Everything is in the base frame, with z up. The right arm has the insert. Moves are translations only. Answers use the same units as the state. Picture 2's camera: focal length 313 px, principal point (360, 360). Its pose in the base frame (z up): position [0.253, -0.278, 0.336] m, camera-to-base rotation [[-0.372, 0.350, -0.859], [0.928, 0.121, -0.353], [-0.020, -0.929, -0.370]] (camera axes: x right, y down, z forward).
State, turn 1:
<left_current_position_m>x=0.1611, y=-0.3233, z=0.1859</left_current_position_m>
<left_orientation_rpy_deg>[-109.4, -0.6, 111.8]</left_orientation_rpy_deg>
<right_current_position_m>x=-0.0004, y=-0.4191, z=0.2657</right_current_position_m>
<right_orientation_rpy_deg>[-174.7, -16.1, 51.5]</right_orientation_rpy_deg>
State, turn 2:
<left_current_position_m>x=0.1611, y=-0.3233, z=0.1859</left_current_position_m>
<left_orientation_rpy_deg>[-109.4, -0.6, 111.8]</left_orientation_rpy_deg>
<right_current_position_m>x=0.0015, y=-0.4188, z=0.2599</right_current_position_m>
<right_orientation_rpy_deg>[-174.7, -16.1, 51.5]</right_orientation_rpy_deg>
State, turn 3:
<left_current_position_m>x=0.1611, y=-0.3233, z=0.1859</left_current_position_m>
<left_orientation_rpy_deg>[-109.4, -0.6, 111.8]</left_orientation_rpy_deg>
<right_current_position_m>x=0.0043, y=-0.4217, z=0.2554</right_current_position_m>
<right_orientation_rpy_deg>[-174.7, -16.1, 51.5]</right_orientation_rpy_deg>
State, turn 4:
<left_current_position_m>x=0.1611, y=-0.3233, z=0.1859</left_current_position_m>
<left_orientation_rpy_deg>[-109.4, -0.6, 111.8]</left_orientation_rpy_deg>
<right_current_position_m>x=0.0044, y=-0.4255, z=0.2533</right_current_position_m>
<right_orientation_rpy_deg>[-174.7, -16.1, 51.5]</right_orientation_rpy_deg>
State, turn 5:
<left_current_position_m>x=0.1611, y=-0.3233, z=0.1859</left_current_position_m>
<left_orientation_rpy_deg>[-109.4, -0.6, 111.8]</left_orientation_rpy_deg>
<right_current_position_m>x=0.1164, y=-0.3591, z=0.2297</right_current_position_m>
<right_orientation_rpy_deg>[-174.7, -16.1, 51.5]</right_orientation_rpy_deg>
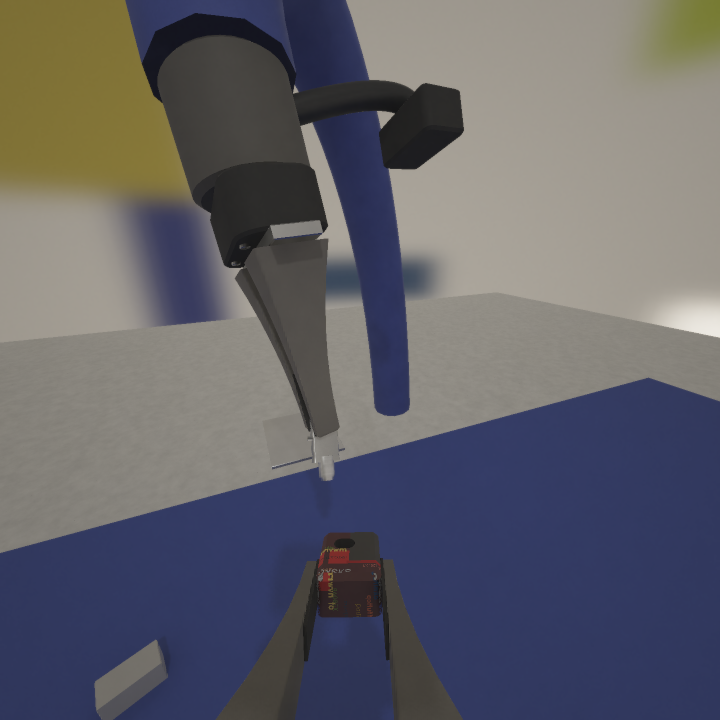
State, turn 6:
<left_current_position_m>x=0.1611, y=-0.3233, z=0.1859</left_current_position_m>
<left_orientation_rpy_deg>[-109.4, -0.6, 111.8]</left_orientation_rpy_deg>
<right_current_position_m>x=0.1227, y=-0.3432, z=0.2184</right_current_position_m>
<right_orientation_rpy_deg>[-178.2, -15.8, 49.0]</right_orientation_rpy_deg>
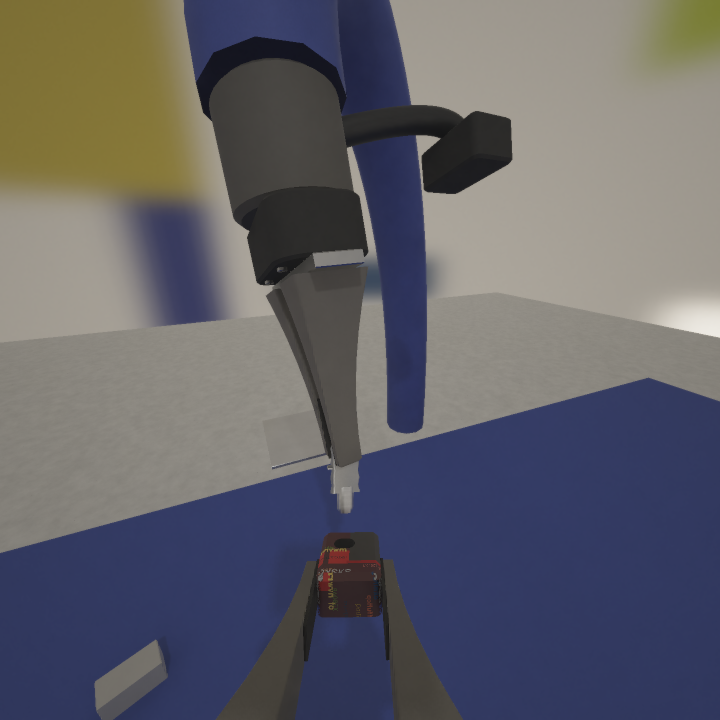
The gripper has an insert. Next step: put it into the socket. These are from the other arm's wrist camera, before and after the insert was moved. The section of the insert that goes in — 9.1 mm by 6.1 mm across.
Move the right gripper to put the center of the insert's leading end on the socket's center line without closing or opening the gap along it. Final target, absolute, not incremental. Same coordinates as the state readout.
x=0.1342, y=-0.3385, z=0.2223

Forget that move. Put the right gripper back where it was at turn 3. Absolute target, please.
x=0.0043, y=-0.4217, z=0.2554

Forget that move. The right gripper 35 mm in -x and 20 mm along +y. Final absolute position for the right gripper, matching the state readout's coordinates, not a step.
x=0.0877, y=-0.3232, z=0.2184
